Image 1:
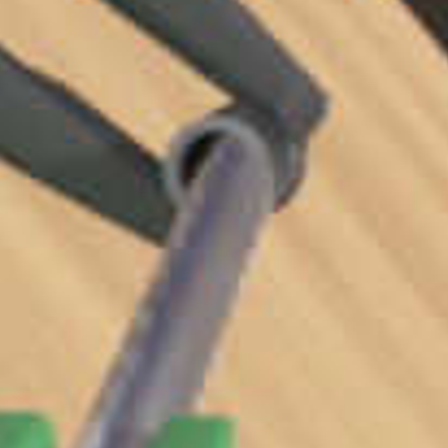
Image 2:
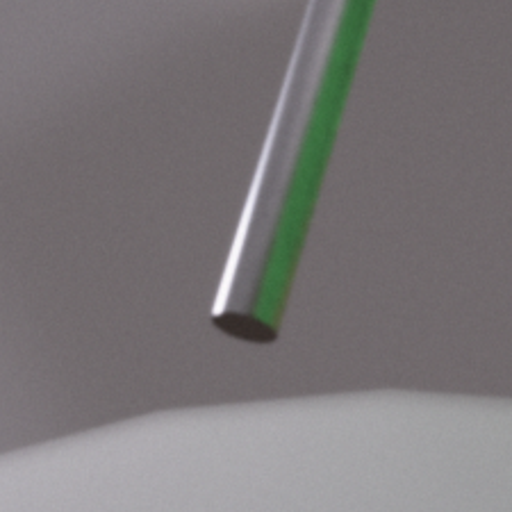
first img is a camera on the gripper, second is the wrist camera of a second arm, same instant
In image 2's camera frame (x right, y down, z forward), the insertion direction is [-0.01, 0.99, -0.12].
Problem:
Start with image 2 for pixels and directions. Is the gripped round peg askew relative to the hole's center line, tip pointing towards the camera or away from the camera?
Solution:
towards
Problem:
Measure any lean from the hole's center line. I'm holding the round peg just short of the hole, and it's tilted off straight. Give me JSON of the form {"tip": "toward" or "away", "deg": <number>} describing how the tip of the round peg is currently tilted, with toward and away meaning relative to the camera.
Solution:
{"tip": "toward", "deg": 9}
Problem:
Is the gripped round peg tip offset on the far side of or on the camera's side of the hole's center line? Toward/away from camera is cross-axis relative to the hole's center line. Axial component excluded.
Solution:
far side
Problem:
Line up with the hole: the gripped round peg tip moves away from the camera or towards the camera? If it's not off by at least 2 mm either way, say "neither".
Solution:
towards
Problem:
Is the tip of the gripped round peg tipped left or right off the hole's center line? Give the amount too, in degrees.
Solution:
left, 16°
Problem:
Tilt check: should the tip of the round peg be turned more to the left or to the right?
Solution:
right
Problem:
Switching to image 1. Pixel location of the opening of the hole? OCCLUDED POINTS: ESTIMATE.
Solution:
x=216, y=169
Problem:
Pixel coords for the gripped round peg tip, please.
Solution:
x=236, y=185
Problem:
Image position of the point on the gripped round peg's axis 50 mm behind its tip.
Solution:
x=146, y=406
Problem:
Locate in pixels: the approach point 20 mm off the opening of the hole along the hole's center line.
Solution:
x=194, y=175
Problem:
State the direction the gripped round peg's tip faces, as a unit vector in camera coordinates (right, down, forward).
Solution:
[0.12, -0.35, 0.93]
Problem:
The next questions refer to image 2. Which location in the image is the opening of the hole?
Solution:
x=253, y=425
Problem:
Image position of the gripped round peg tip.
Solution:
x=244, y=327
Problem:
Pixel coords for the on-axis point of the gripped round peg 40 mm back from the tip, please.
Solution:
x=334, y=29
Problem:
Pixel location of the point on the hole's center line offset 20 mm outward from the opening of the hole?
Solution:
x=253, y=244
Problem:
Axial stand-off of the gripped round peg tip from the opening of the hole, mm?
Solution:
11.5 mm
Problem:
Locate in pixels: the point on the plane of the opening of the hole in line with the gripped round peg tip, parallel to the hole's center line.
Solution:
x=244, y=429
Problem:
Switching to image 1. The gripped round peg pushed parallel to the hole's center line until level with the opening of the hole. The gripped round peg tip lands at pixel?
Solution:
x=246, y=181
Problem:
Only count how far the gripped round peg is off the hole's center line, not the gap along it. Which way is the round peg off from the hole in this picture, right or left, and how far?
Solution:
Right, 3.1 mm
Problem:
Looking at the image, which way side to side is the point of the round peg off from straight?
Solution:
Right
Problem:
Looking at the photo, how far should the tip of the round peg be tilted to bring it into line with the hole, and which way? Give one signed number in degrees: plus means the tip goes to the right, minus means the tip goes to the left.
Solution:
-3°
